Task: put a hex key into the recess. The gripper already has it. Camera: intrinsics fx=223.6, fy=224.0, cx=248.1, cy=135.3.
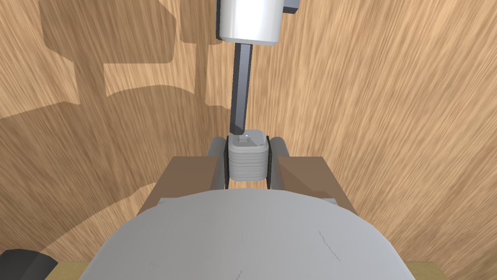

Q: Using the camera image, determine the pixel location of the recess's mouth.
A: (243, 138)

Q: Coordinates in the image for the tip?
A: (237, 132)

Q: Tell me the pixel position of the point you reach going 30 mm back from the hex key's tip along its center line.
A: (241, 73)

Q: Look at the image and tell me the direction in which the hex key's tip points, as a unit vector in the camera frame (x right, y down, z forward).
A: [-0.09, 0.90, 0.43]

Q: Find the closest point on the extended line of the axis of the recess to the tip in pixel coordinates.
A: (243, 130)

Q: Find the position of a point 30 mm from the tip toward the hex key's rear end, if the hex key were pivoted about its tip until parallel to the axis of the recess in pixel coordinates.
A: (235, 73)

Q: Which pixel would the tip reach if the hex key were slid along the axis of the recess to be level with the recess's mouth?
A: (237, 140)

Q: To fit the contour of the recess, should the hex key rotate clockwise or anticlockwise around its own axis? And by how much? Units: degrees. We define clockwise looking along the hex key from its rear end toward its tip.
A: Hard to tell from this view: probably between 18° clockwise and 13° anticlockwise. I'd look again from closer, or from another side.

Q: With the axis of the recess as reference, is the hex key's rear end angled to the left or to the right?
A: Right

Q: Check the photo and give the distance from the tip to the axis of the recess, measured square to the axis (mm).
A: 4.1 mm
